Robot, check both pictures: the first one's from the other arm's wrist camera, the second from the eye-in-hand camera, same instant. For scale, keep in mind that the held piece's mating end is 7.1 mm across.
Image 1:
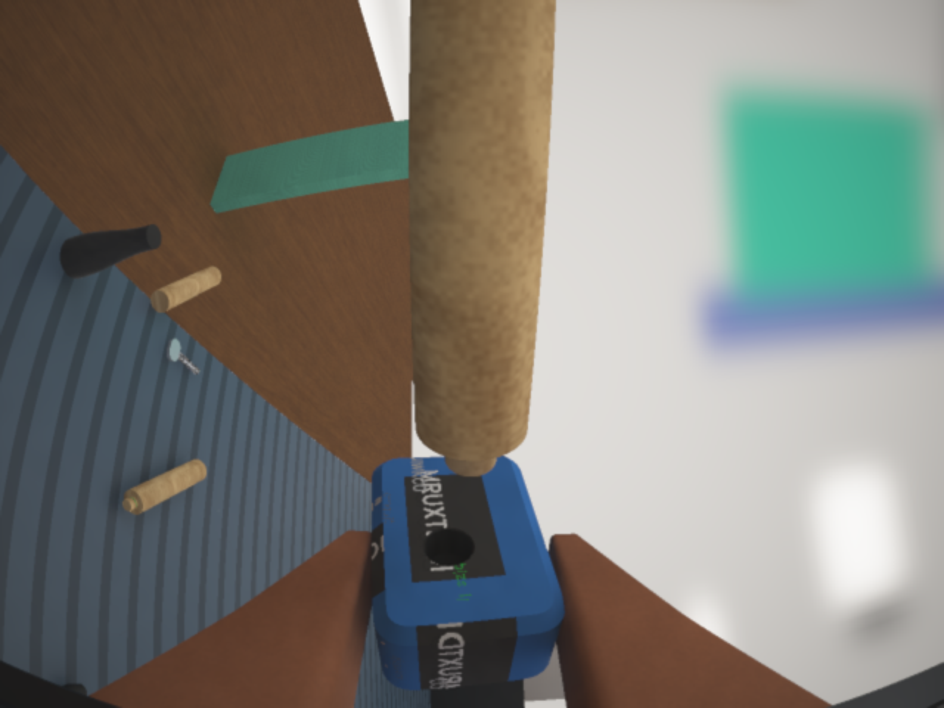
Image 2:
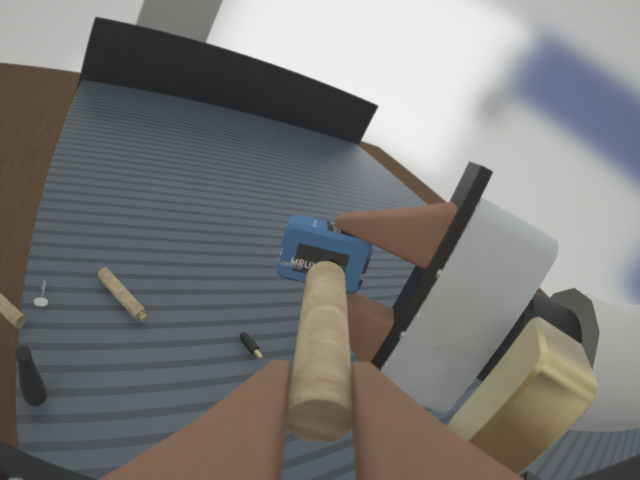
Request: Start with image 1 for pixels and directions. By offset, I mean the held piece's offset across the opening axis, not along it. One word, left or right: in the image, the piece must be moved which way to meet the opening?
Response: left
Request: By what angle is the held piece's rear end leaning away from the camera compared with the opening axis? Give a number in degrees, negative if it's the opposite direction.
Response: 0.7
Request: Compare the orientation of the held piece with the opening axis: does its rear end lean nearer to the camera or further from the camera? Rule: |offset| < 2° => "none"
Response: none
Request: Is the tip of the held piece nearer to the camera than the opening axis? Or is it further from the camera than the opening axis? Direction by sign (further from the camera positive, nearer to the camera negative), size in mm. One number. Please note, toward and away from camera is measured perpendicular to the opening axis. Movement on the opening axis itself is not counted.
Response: 3.7
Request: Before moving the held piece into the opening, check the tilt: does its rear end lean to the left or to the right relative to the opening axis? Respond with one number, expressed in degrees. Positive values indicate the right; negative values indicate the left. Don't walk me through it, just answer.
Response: -1.1
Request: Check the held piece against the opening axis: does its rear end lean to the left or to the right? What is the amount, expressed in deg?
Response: Left, 1.1°
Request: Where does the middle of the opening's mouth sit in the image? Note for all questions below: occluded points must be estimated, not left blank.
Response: (448, 546)
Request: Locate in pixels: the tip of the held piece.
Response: (470, 460)
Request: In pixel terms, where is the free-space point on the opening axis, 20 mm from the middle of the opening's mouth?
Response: (450, 442)
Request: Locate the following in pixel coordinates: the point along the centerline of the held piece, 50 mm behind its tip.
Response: (481, 69)
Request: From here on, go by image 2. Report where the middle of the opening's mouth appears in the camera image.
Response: (331, 267)
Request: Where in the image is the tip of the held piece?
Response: (325, 272)
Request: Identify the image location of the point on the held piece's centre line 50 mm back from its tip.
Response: (322, 348)
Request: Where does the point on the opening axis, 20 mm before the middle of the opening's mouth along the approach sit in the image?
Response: (332, 287)
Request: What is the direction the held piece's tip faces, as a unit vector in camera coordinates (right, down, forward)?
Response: [0.03, -0.34, 0.94]
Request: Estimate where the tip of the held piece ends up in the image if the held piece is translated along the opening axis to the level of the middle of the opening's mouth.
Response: (325, 259)
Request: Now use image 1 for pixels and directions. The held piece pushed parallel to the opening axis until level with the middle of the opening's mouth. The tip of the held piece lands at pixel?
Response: (466, 529)
